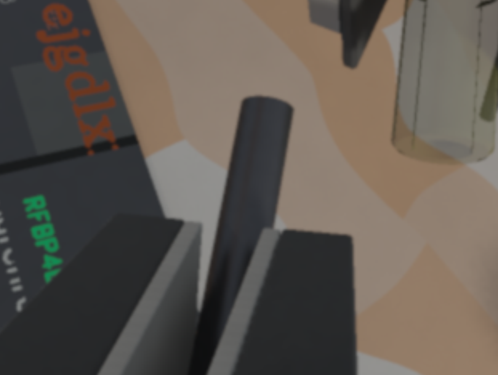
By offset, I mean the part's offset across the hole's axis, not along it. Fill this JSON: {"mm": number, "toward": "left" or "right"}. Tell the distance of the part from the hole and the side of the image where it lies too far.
{"mm": 14.6, "toward": "left"}
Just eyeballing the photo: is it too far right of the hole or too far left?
It's too far left.
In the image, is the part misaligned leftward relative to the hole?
Yes
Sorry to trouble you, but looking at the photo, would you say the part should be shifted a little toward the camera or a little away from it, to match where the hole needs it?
away
